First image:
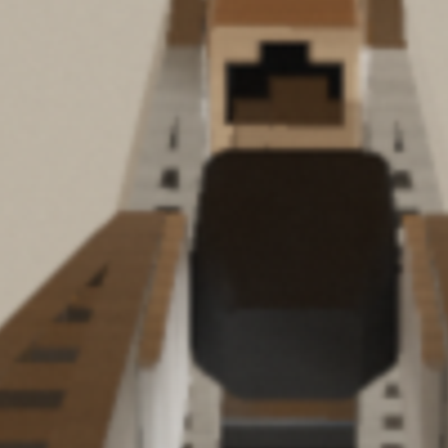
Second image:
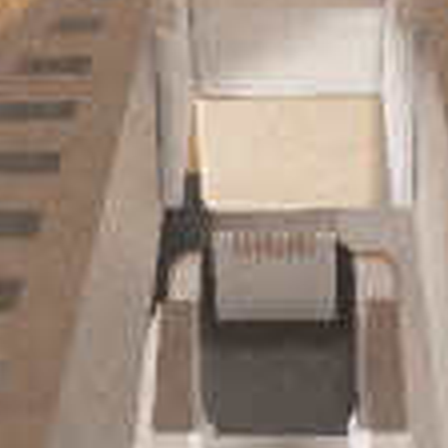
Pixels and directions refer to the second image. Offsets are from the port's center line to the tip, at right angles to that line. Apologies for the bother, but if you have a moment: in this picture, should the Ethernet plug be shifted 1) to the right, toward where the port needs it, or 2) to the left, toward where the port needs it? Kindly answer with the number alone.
1

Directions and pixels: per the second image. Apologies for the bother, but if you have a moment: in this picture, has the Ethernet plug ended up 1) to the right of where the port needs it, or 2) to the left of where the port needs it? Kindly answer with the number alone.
2

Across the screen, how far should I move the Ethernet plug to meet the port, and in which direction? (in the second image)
1.5 mm to the right

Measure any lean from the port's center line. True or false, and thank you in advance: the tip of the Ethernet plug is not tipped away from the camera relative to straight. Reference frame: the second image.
False

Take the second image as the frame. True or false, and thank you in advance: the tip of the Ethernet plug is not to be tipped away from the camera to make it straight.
True
